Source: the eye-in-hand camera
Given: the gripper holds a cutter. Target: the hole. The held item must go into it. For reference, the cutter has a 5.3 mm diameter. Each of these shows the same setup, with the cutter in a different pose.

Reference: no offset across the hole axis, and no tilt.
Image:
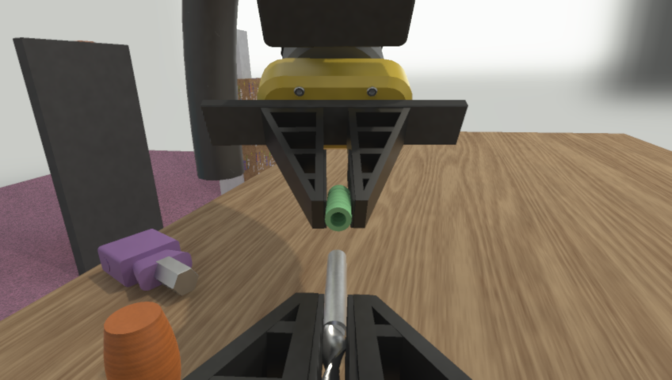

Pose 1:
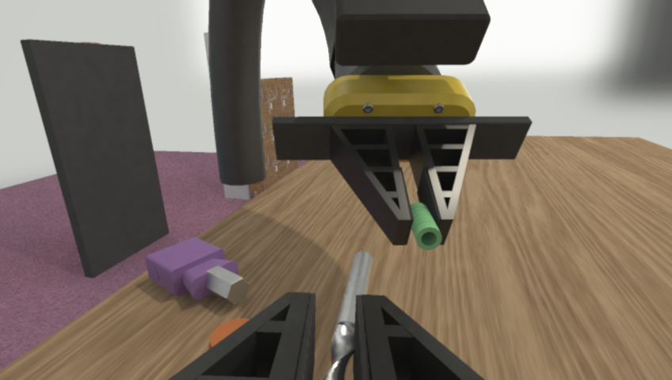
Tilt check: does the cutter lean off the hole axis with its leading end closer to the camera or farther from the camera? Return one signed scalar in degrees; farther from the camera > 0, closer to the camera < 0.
+3
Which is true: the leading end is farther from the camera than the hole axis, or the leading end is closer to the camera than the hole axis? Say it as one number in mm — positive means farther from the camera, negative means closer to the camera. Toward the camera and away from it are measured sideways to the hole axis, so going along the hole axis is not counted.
-15.0
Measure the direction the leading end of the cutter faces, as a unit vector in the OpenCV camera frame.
[0.18, -0.34, 0.92]
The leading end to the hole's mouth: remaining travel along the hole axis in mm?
27.0 mm

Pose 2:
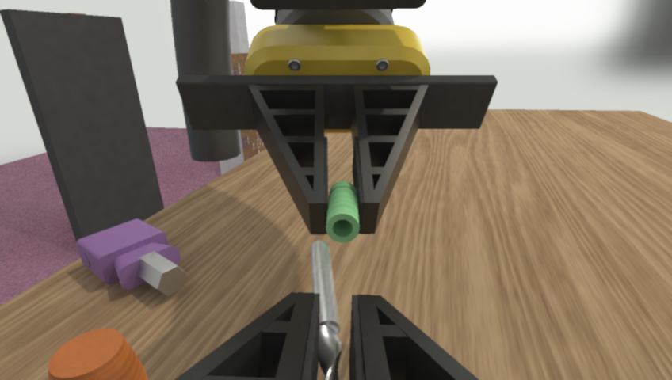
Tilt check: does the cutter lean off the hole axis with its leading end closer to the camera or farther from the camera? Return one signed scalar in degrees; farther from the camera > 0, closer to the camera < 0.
-2
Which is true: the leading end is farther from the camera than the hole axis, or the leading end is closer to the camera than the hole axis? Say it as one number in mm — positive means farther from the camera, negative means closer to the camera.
+5.9
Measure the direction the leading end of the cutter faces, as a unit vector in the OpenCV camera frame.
[-0.10, -0.45, 0.89]
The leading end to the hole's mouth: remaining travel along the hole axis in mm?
0.9 mm

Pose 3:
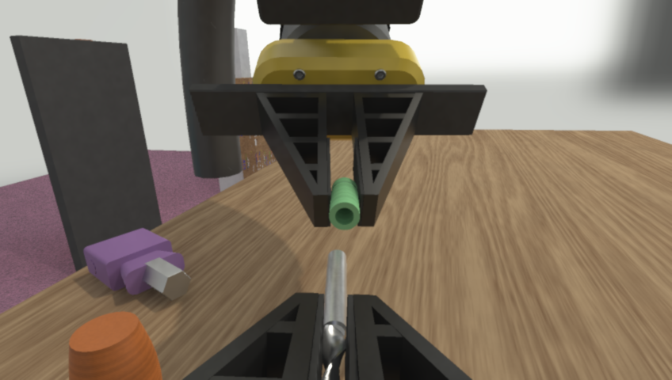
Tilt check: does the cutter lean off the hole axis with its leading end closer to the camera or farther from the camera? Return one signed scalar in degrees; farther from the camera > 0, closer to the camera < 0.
0
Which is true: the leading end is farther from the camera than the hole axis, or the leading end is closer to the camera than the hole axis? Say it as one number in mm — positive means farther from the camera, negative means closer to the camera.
+8.4
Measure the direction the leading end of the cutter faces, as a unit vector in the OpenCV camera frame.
[0.02, -0.35, 0.94]
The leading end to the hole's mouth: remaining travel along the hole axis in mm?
9.2 mm

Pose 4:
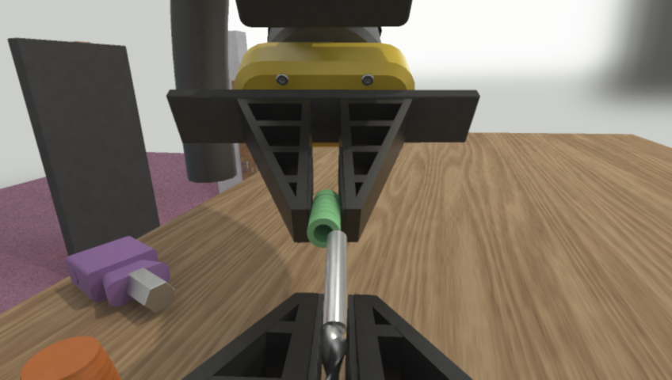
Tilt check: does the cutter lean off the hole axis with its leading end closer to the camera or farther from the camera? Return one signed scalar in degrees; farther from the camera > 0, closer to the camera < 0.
-13
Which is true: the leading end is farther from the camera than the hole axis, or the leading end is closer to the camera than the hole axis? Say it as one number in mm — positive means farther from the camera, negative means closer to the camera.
+0.4
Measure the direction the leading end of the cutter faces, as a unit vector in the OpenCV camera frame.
[0.02, -0.55, 0.84]
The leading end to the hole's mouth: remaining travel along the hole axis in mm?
0.6 mm

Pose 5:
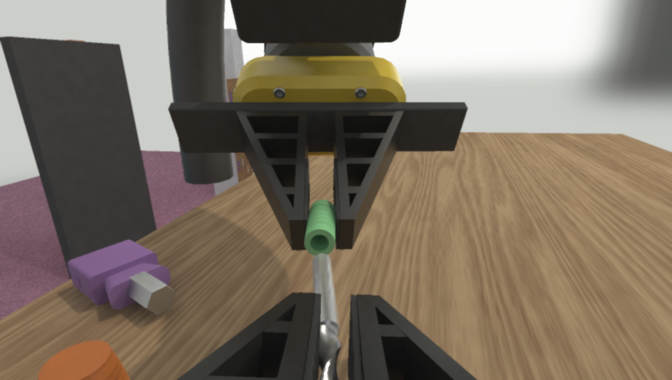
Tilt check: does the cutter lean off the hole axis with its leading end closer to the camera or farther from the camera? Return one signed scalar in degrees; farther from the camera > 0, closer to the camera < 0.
+3
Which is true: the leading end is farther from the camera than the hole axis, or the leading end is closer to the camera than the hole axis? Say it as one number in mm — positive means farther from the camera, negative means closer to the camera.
+2.3
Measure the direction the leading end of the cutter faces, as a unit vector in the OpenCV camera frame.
[-0.08, -0.31, 0.95]
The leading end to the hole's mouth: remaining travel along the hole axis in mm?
6.1 mm

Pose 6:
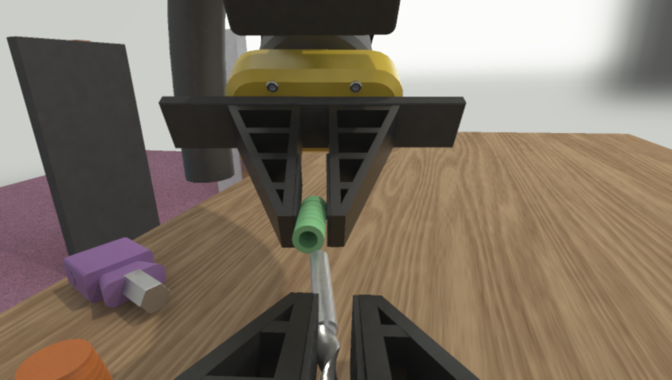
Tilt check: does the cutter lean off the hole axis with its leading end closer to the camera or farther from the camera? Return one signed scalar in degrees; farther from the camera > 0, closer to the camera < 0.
+1
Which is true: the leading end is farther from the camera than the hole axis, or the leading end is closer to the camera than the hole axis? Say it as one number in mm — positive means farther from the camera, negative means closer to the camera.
+3.5
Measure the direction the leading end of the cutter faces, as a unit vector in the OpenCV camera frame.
[-0.09, -0.35, 0.93]
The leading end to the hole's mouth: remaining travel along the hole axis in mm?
2.7 mm

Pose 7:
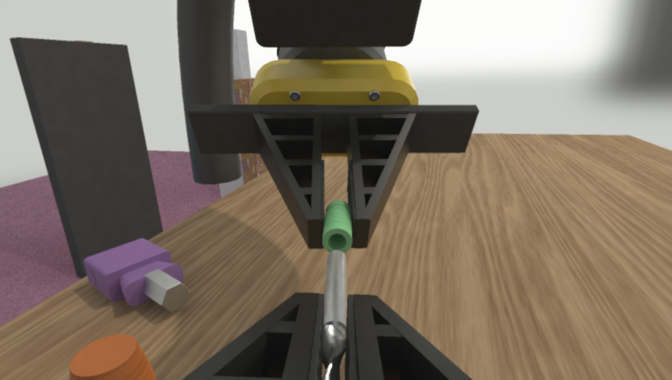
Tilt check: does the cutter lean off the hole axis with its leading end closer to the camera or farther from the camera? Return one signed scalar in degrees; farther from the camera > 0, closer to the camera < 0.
0
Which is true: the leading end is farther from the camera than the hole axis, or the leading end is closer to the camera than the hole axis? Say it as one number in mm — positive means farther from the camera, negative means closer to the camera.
-0.1
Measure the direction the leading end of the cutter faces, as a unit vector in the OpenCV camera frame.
[0.02, -0.35, 0.94]
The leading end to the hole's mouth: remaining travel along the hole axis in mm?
9.4 mm
